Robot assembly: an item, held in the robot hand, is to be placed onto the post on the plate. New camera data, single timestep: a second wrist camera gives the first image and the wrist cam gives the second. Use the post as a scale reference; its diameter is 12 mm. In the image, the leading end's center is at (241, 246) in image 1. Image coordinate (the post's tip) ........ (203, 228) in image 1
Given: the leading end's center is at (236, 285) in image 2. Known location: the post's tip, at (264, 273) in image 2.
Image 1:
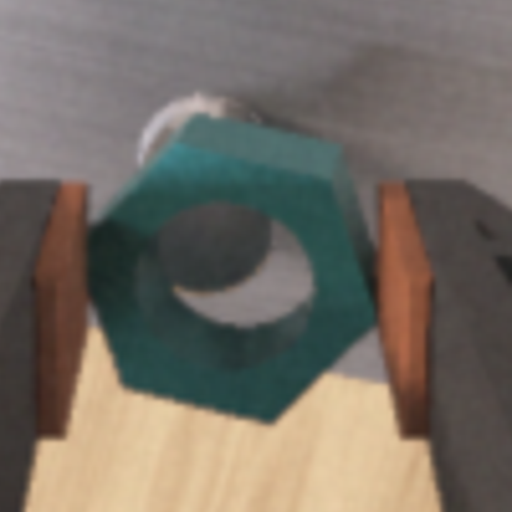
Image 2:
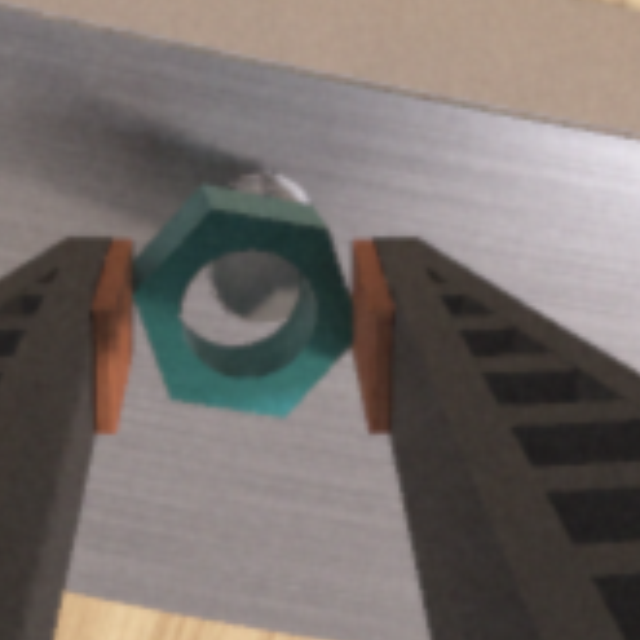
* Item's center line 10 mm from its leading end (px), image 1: (224, 287)
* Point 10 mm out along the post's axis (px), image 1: (201, 266)
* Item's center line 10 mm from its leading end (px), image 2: (248, 315)
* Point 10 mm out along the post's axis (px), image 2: (266, 301)
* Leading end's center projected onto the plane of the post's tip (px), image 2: (236, 272)
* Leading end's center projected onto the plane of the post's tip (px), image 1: (241, 228)

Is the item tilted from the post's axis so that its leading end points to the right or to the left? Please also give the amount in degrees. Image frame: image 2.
Left, 7°

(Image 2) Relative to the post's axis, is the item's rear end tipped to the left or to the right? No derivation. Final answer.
Right

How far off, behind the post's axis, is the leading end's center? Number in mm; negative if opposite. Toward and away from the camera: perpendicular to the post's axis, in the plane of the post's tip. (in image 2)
0
